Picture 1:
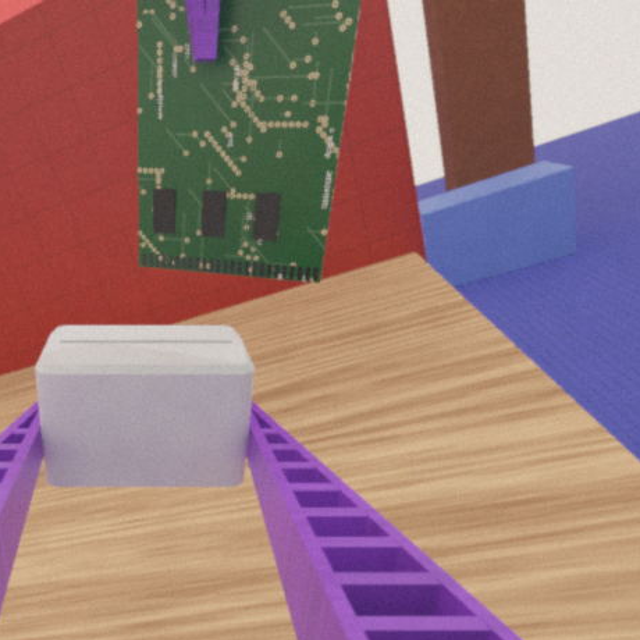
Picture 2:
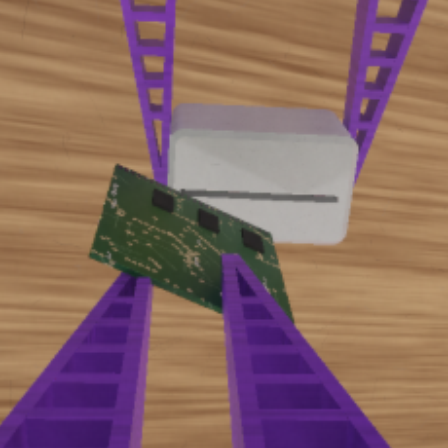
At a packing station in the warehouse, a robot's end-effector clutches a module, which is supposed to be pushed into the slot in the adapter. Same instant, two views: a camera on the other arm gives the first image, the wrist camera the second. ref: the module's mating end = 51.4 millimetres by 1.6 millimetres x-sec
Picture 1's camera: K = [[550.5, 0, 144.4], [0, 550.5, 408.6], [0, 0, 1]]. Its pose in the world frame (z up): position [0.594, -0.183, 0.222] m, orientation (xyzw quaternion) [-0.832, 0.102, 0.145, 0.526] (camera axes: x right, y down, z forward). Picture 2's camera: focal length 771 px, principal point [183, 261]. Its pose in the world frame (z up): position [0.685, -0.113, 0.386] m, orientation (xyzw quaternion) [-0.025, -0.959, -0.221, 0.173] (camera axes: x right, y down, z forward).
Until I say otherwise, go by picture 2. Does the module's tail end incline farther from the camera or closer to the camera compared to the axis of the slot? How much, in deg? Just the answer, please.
0°
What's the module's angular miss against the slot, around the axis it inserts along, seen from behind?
23 degrees clockwise
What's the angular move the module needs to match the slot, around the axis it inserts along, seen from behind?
23 degrees counterclockwise
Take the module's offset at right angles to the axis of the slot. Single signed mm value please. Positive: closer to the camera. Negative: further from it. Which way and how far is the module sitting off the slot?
9
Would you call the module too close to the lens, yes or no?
Yes
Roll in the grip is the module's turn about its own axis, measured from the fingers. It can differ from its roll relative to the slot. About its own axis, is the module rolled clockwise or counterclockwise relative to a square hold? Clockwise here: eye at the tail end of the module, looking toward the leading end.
Clockwise
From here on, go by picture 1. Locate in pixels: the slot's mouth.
[146, 341]
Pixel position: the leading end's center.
[224, 273]
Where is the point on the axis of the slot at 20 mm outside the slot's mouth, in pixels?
[146, 274]
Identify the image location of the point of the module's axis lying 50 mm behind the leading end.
[238, 61]
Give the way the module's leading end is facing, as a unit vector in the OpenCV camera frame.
[0.00, 0.89, 0.45]
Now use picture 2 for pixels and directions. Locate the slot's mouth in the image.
[258, 196]
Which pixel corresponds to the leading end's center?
[194, 200]
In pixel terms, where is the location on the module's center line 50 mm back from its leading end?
[195, 270]
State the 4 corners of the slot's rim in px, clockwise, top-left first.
[179, 189], [338, 196], [337, 203], [179, 196]
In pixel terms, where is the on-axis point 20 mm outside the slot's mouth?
[264, 218]
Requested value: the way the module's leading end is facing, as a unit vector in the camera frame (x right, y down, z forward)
[0.01, -0.41, 0.91]
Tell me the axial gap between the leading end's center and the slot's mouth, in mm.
21 mm
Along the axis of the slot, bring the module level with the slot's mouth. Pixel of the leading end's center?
[193, 178]
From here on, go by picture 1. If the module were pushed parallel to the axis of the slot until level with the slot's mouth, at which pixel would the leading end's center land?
[219, 346]
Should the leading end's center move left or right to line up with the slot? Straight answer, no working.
Left
